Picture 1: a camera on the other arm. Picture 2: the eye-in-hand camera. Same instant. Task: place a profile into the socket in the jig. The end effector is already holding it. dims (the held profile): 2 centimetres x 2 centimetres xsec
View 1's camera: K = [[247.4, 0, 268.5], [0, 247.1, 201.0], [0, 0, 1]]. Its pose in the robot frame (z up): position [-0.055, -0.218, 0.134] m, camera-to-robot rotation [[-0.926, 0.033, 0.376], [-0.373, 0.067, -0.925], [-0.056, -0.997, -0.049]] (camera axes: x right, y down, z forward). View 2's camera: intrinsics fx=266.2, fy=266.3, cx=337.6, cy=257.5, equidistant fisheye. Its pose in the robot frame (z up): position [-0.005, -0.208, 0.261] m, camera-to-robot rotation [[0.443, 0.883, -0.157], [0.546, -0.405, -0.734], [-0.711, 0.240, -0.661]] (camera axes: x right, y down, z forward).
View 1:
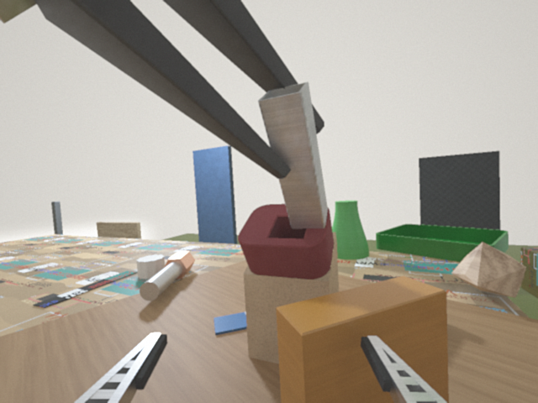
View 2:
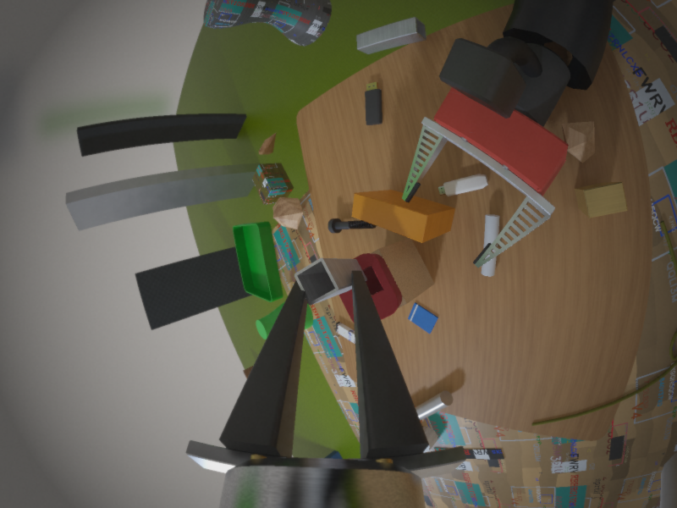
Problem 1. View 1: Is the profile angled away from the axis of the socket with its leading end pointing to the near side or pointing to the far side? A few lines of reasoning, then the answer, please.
Leading end at [309, 217]
50 mm back along its center line: [294, 140]
If it were straight, that would be at [295, 138]
The difference has a component of 1.3 px to the near side
At about 0.62 px/mm, that's 1.3 / 0.62 = 2.1 mm
Its tail end leans asin(2.1 / 50) = 2° that way, so its leading end points to the far side
=> Far side

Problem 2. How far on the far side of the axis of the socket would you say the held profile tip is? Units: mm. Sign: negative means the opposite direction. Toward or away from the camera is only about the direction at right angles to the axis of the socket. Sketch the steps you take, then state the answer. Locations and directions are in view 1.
View 1: leading end at [309, 217], socket at [289, 225]
View 2: leading end at [351, 275], socket at [365, 283]
Let g be the gap along the axis, d the offset away from view 1's camera, and s the offset to the right in view 1
s ≈ 13.1 mm
In view 1 it looks 2.1 mm out along the axis: 0.8 g + 0.6 d - 0.03 s = 2.1
In view 2 it looks 8.3 mm out along the axis: 0.27 g + 0.88 d + 0.4 s = 8.3
Solving: g = 0.7 mm, d = 3.3 mm
=> 3.3

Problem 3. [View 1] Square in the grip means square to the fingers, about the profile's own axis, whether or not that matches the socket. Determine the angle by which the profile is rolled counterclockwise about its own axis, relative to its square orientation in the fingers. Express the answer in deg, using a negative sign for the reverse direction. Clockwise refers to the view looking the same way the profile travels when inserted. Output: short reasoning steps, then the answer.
Across its leading end, its midline runs from [294, 217] to [326, 217]
Square in the fingers, that would run from [297, 213] to [323, 222]
So it's rolled about 29° counterclockwise
=> 29

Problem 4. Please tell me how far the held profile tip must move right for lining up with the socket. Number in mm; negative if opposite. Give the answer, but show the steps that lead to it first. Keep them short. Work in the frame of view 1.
Leading end at [309, 217], socket at [289, 225]
Gap along the axis ≈ 0.6 mm
Pushed straight in, it lands at [310, 218]
Its miss has a component of 21.7 px right
Scale that way ≈ 1.66 px/mm
Offset = 21.7 / 1.66 = 13.1 mm
=> -13.1

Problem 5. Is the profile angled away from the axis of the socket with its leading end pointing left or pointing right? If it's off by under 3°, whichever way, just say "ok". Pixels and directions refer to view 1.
ok
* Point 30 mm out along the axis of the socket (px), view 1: [278, 182]
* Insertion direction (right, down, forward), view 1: [0.23, 0.83, 0.50]
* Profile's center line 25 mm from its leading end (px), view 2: [342, 276]
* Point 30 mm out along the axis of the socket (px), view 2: [354, 287]
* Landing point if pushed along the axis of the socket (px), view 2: [351, 275]

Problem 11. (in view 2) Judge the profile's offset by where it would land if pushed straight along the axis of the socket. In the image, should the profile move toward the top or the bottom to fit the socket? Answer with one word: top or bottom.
bottom
